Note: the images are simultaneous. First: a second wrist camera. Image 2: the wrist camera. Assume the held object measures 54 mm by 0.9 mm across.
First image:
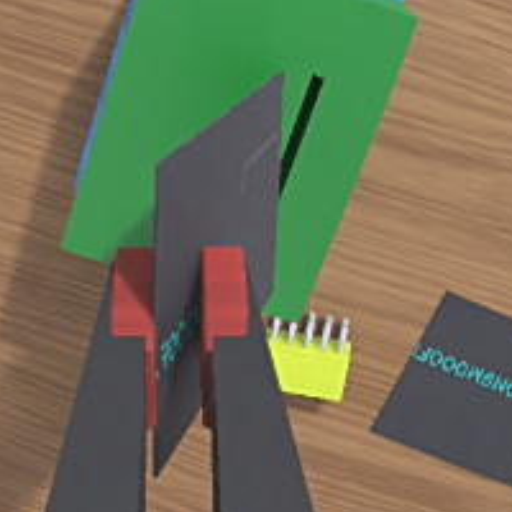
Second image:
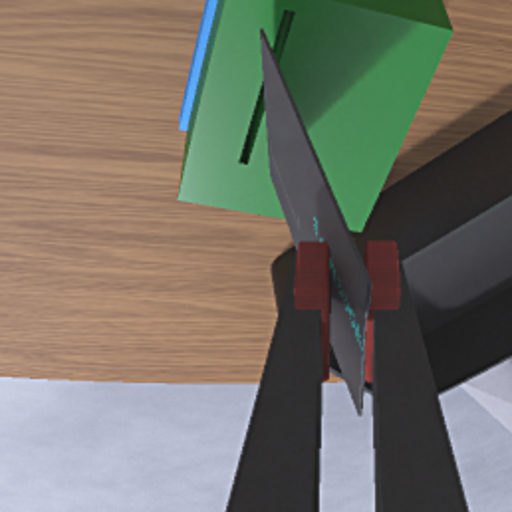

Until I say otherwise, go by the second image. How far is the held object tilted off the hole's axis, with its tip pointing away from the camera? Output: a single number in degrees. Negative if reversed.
-2

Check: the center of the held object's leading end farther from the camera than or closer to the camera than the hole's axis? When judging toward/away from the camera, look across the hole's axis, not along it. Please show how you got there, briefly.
The second image: tip at (266, 107), hole at (264, 92)
The first image: tip at (277, 184), hole at (278, 184)
Let g be the gap along the axis, d the offset away from the second image's camera, and s the offset to the right in the second image
s ≈ 0.6 mm
In the second image it looks 4.1 mm out along the axis: 0.58 g + 0.81 d = 4.1
In the first image it looks 0.1 mm out along the axis: 0.34 g - 0.93 d - 0.16 s = 0.1
Solving: g = 4.9 mm, d = 1.6 mm
Answer: Farther

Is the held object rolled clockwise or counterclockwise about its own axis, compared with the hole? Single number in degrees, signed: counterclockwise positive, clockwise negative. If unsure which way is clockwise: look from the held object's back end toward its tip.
17
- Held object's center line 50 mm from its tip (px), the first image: (219, 256)
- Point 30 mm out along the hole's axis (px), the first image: (281, 231)
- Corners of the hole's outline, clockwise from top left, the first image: (312, 74), (324, 78), (246, 286), (235, 282)
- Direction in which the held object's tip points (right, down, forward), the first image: [0.31, -0.21, 0.93]
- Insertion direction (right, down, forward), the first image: [0.08, -0.28, 0.96]
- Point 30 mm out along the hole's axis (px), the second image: (263, 160)
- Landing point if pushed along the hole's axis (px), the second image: (266, 97)
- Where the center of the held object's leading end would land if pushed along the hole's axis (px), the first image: (277, 178)

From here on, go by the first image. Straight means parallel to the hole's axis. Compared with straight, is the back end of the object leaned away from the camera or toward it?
Toward the camera

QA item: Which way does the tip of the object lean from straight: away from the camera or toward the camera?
The tip leans 5° away from the camera.
